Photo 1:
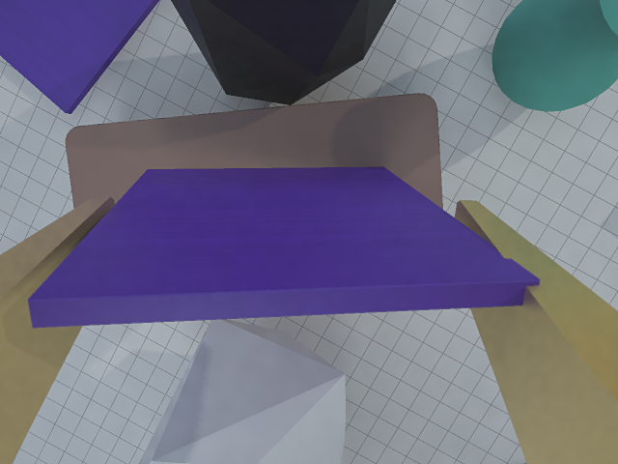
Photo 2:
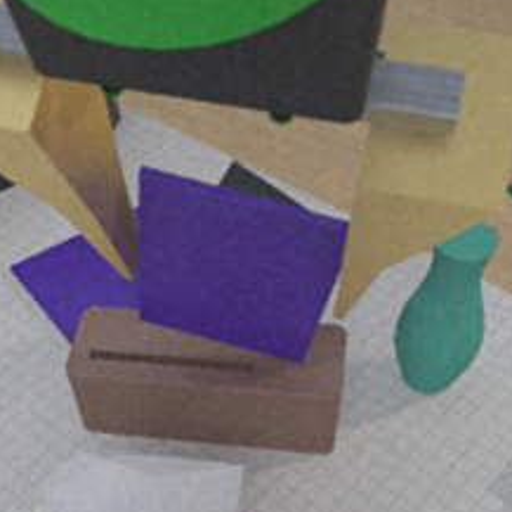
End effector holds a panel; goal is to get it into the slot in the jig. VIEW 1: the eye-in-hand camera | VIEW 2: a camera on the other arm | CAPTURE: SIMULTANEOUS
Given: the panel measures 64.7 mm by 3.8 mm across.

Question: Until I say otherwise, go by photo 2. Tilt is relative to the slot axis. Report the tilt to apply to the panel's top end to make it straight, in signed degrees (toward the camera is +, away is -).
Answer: -15°
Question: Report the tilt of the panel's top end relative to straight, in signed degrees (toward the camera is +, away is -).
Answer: +15°
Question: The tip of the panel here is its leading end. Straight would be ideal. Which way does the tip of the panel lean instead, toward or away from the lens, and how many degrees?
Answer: Away from the lens, 15°
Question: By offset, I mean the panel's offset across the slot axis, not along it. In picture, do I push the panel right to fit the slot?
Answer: No
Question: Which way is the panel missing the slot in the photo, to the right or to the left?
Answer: It's missing it to the right.
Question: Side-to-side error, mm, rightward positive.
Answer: 20.6 mm
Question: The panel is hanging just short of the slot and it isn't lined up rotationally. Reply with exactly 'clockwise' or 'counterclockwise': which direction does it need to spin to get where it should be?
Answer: counterclockwise
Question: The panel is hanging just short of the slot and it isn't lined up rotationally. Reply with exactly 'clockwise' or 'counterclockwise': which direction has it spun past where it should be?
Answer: clockwise
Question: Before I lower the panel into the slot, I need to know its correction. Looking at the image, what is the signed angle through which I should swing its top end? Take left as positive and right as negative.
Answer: 6°
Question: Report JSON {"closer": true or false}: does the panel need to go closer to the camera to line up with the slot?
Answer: {"closer": true}
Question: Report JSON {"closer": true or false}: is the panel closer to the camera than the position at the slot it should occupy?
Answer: {"closer": false}
